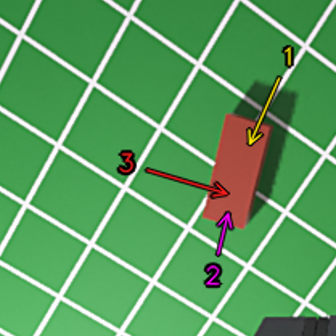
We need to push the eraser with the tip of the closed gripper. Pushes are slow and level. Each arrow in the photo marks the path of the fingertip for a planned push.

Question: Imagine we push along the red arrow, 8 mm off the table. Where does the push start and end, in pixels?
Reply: From [147, 170] to [226, 193]

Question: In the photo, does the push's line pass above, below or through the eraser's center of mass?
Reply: Below it

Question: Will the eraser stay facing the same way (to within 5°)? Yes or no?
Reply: No
